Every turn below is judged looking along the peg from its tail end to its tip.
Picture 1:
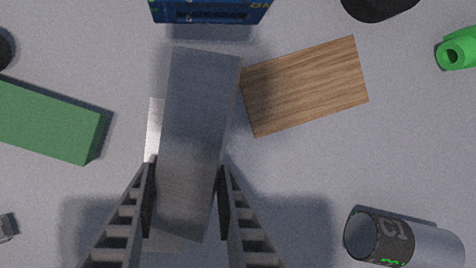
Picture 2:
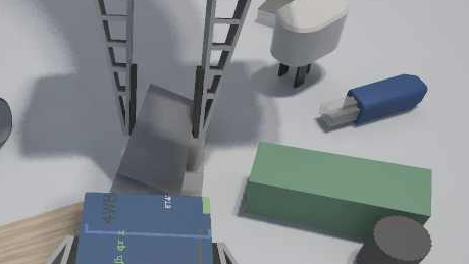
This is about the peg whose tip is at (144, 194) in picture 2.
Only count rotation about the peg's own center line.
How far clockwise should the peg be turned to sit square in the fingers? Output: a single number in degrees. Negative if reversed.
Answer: 17.7
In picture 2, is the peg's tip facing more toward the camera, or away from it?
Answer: toward
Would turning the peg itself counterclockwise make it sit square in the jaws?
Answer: no
